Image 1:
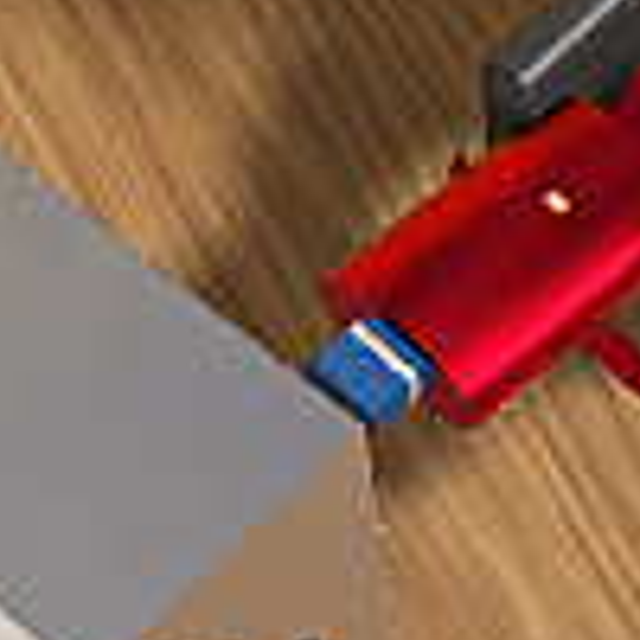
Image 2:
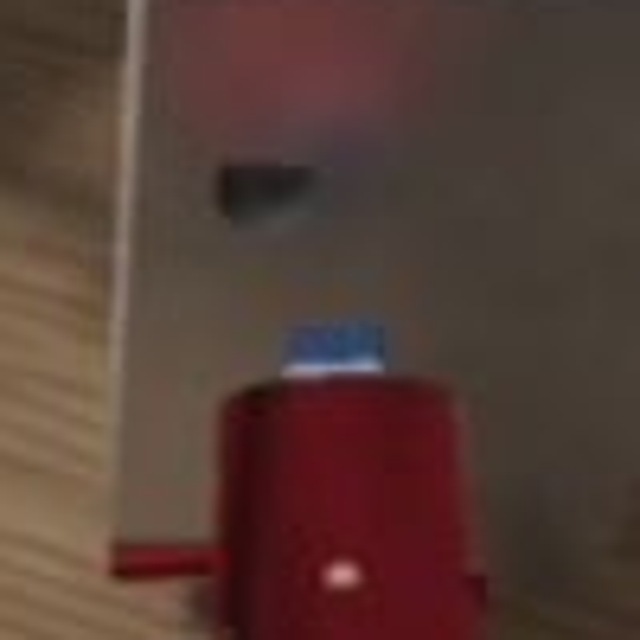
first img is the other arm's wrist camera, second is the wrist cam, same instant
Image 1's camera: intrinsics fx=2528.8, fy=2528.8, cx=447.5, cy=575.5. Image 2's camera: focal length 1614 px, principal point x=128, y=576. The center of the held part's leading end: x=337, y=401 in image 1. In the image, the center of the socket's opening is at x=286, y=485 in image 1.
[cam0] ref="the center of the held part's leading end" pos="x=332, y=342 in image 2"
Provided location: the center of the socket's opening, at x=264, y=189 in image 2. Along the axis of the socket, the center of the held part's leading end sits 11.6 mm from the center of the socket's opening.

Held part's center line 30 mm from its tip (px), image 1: x=565, y=218
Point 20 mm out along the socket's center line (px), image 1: x=451, y=335
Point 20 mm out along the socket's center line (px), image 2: x=269, y=340
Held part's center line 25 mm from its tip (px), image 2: x=342, y=583
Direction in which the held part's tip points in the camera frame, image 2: [0.04, -0.81, 0.58]
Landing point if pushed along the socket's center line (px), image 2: x=326, y=257
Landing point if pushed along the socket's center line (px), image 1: x=243, y=486
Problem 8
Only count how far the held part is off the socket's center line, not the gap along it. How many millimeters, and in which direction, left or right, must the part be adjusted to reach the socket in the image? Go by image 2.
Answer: 5 mm, left
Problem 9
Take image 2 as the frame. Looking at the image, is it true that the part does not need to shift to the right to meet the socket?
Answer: Yes
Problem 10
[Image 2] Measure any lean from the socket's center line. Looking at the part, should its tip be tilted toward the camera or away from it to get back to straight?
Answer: away
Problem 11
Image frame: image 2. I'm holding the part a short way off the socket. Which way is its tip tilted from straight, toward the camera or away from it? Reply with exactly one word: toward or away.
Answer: toward
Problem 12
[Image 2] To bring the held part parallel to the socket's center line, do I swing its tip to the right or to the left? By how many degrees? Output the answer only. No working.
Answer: Left, 1.2 deg
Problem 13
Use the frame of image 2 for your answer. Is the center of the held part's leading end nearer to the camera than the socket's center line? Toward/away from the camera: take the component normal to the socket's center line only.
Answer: No
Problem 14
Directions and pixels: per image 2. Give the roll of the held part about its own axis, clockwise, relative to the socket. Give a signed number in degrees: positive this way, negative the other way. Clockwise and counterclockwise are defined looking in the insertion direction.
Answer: -9.1
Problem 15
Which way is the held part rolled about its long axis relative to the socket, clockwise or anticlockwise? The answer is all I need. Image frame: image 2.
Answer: Anticlockwise
